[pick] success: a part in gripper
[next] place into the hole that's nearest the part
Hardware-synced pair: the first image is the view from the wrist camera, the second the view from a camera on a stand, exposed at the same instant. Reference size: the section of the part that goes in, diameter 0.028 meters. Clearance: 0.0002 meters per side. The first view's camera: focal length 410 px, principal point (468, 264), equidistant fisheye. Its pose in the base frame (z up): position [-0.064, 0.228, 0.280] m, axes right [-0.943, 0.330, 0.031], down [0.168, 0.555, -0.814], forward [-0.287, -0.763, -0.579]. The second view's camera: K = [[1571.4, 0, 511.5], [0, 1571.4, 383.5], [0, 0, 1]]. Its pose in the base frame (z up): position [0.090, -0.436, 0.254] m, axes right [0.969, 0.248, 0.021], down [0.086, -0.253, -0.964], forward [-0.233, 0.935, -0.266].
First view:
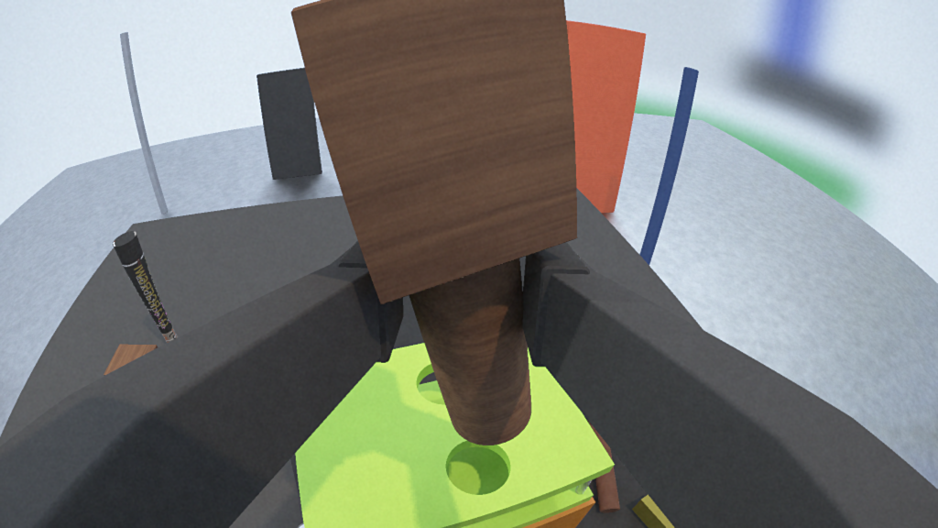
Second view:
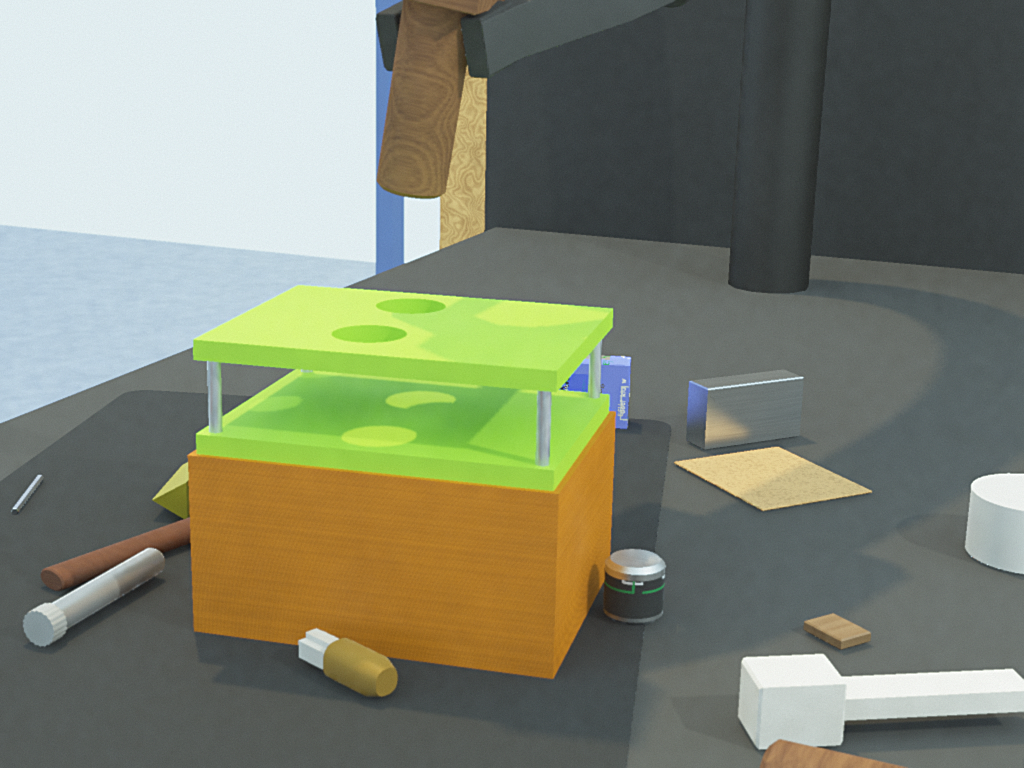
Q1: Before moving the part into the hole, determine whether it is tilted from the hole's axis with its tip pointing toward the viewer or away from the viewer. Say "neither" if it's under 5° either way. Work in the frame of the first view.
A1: neither
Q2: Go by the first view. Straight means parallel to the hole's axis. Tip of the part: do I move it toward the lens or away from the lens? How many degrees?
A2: Toward the lens, 1.9°
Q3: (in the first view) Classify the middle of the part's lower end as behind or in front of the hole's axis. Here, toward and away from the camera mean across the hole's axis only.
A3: in front
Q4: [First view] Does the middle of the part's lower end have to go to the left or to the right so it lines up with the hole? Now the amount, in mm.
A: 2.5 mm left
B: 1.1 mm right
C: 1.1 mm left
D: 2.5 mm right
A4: A
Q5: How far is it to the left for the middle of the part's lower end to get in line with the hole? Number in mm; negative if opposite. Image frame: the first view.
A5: 2.5
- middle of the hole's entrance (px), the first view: (478, 466)
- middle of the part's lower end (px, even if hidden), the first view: (491, 413)
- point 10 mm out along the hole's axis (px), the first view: (479, 455)
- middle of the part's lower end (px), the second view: (410, 190)
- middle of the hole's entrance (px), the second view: (410, 305)
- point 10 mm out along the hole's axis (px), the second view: (411, 281)
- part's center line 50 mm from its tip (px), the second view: (430, 65)
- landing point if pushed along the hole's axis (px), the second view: (409, 304)
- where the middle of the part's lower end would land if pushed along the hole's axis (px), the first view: (483, 470)
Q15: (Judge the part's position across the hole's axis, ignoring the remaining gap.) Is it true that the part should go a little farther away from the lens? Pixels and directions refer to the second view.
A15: No
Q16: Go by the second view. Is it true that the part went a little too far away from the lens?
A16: Yes
